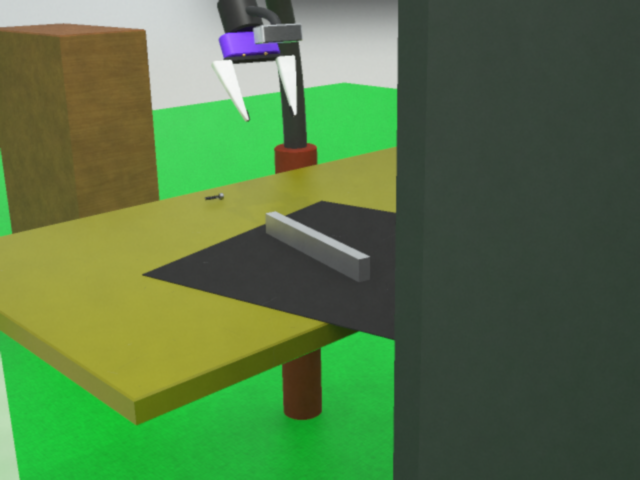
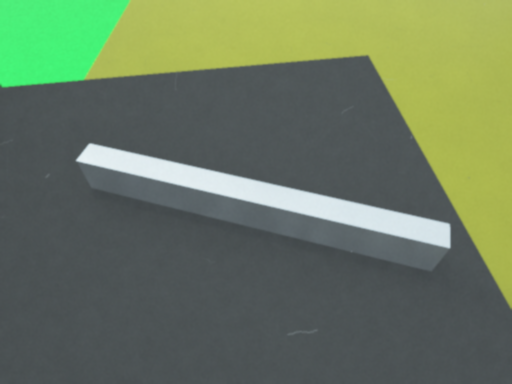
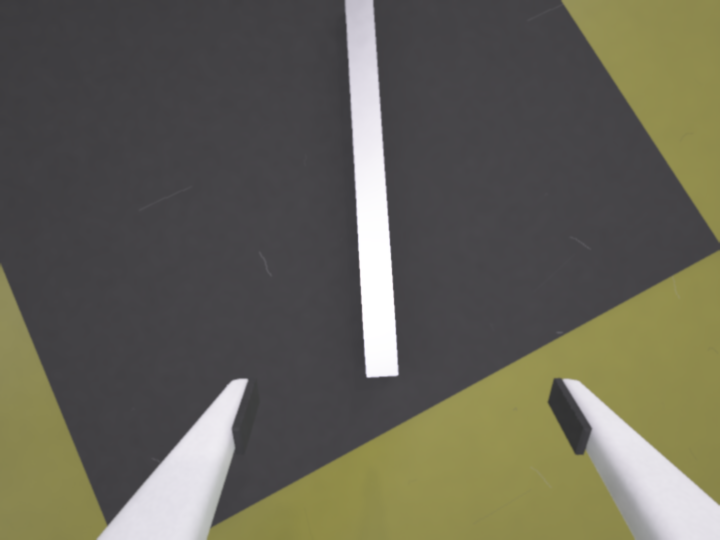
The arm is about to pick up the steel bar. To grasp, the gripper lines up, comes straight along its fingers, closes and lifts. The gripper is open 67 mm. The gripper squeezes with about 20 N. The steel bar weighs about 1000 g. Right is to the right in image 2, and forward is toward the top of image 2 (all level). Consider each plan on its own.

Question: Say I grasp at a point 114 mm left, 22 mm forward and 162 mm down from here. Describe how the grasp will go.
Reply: It's held firmly, and lifts cleanly.

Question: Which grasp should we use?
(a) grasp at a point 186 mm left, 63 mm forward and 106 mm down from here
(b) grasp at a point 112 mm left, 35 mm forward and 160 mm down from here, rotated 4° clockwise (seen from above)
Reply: (b)

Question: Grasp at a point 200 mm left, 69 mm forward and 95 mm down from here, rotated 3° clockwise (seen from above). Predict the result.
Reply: The fingers miss it, and close on air.

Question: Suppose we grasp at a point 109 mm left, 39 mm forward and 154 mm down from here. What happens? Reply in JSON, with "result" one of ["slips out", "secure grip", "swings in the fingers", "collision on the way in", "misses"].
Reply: {"result": "secure grip"}

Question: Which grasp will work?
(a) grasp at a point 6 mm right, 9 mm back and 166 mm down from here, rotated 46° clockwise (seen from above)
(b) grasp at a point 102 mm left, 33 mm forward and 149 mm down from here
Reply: (b)

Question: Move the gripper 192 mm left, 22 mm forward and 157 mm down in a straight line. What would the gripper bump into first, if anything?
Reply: The steel bar

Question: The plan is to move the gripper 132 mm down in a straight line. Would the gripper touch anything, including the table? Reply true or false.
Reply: false

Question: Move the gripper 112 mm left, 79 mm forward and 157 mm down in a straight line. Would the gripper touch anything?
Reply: Yes.
